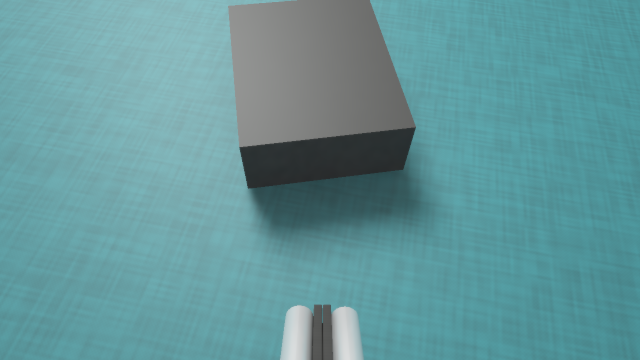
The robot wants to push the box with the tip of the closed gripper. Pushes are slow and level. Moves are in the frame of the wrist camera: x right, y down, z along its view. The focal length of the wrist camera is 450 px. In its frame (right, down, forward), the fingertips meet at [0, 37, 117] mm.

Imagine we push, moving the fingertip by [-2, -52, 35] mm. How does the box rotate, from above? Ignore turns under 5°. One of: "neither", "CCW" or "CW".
neither

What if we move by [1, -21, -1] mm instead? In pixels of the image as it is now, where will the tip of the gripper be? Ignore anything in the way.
[324, 242]

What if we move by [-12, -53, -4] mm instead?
[275, 118]

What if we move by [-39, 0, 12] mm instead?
[184, 310]

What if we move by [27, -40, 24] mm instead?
[407, 172]
